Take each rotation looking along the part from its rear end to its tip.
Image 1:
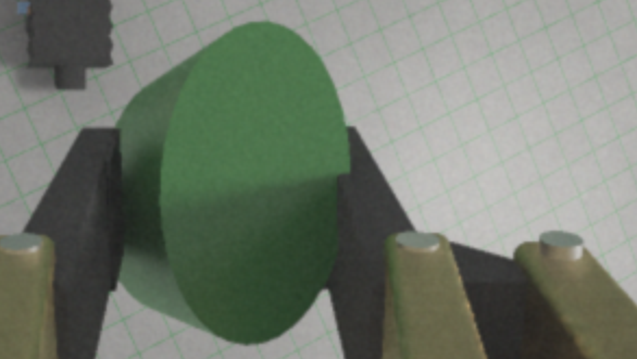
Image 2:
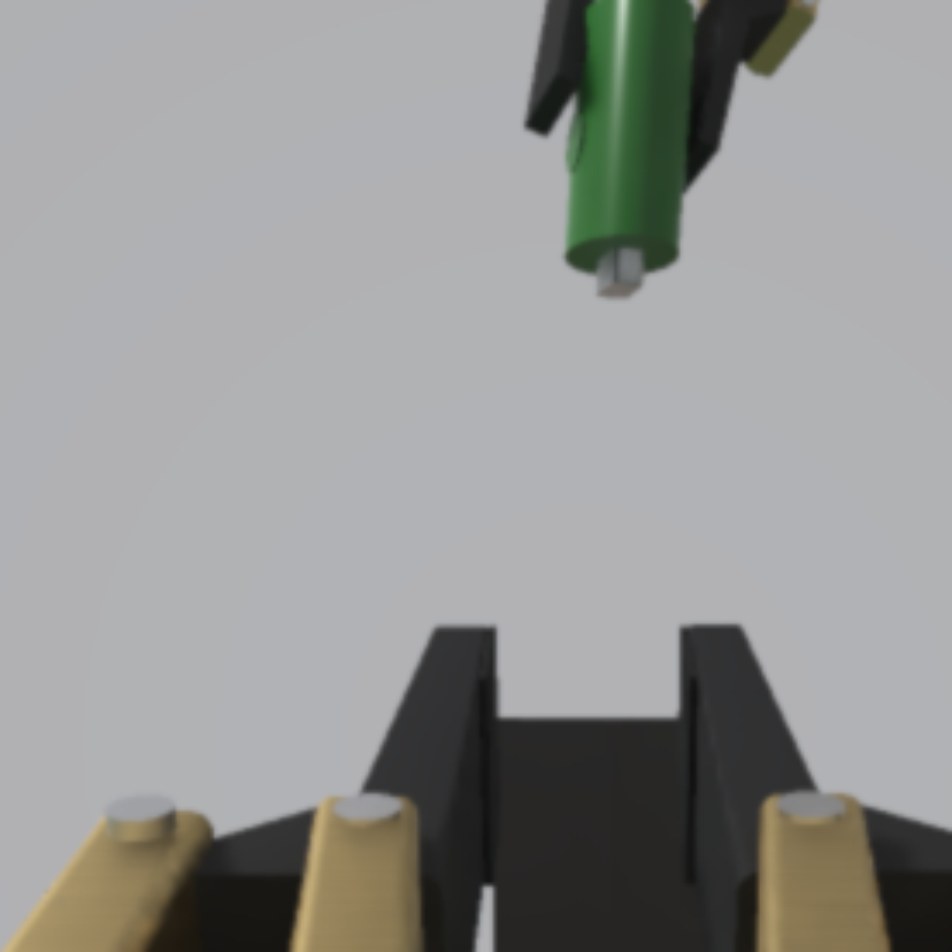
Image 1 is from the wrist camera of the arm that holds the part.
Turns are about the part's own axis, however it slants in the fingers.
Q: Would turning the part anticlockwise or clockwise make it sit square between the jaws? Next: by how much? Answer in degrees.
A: 4.4° anticlockwise
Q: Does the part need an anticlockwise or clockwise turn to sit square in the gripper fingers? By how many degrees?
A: 4.4° anticlockwise
